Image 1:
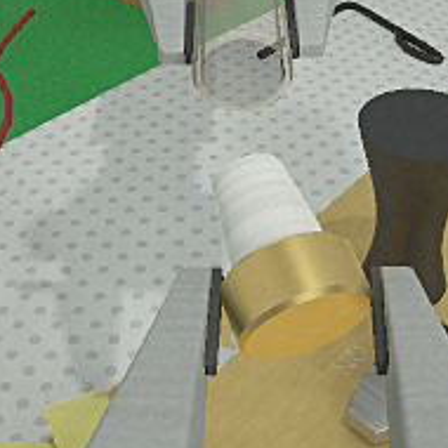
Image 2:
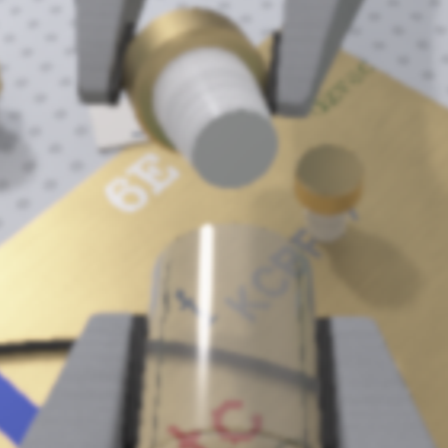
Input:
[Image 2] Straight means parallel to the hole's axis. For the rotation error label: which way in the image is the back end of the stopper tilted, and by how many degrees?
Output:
Left, 16°
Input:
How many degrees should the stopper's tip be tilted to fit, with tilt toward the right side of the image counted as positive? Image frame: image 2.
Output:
-16°
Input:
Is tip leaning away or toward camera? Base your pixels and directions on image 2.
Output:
toward
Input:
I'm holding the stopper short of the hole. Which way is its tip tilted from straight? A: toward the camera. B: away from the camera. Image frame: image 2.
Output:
A
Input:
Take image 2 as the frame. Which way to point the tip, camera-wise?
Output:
Away from the camera.
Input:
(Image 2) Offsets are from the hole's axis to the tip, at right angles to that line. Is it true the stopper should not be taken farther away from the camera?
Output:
Yes
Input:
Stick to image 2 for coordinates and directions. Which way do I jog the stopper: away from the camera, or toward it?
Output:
toward
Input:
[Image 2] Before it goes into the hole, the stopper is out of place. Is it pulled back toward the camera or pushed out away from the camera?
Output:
Pushed out
